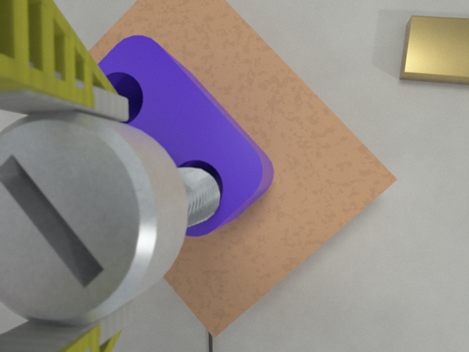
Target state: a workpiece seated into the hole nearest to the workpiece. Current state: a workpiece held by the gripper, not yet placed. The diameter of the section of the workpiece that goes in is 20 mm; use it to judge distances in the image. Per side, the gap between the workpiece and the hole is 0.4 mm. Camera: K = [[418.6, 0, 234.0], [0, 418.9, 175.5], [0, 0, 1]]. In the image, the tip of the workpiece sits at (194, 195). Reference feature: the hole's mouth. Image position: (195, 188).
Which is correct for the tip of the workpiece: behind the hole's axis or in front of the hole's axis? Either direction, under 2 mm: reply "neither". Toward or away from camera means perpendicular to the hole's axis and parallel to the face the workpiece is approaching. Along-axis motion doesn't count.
neither

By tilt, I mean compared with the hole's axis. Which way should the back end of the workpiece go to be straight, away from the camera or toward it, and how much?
Toward the camera, 2 degrees.

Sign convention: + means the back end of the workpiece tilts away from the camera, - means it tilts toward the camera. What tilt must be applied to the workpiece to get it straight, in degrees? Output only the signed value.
-2

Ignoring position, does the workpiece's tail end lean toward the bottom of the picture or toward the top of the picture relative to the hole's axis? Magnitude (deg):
0 deg

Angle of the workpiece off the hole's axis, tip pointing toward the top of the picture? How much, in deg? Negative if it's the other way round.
0
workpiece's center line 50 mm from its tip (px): (131, 206)
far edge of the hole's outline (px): (168, 191)
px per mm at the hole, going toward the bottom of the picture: 2.7
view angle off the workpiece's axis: 18 deg
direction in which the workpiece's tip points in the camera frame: [0.21, -0.01, 0.98]
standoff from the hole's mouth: 0.0037 m
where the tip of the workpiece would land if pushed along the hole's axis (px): (197, 195)
